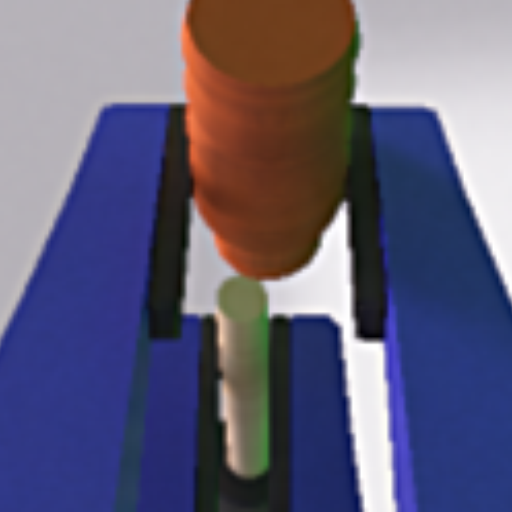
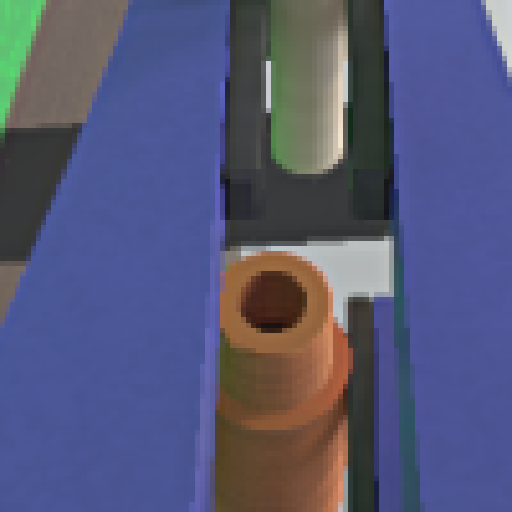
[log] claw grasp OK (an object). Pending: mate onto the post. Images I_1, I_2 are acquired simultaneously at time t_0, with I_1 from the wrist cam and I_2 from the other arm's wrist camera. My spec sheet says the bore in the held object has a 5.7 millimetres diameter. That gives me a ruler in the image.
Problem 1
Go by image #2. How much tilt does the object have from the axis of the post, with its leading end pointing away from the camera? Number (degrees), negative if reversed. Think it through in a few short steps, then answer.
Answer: Leading end at (272, 301)
30 mm back along its center line: (273, 480)
If it were straight, that would be at (276, 479)
The difference has a component of 1.0 px toward the camera
At about 10.46 px/mm, that's 1.0 / 10.46 = 0.1 mm
Its rear end leans asin(0.1 / 30) = 0° that way
Answer: 0

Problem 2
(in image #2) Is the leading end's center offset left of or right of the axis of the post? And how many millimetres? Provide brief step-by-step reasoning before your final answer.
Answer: Leading end at (272, 301), post at (307, 145)
Gap along the axis ≈ 18.1 mm
Pushed straight on, it lands at (269, 166)
Its miss has a component of 38.4 px left
Scale that way ≈ 13.53 px/mm
Offset = 38.4 / 13.53 = 2.8 mm
Answer: Left, 2.8 mm

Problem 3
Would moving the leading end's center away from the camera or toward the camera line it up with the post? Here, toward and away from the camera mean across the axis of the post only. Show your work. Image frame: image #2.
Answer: Image #2: leading end at (272, 301), post at (307, 145)
Image #1: leading end at (268, 231), post at (242, 297)
Let g be the gap along the axis, d the offset away from image #2's camera, and s the offset to the right in image #2
s ≈ -2.8 mm
In image #2 it looks 12.3 mm out along the axis: 0.59 g - 0.8 d - 0.01 s = 12.3
In image #1 it looks 5.7 mm out along the axis: 0.42 g + 0.91 d + 0.08 s = 5.7
Solving: g = 18.2 mm, d = -1.9 mm
Answer: Away
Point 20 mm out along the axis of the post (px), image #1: (237, 202)
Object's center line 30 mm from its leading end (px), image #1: (270, 40)
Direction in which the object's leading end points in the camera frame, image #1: [-0.03, 0.59, 0.80]
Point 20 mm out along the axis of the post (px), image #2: (307, 293)
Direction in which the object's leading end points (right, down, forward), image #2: [0.01, -0.74, -0.67]
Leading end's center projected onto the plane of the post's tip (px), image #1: (269, 315)

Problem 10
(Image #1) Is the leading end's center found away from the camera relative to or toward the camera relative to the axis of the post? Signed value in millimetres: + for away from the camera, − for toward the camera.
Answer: -2.0
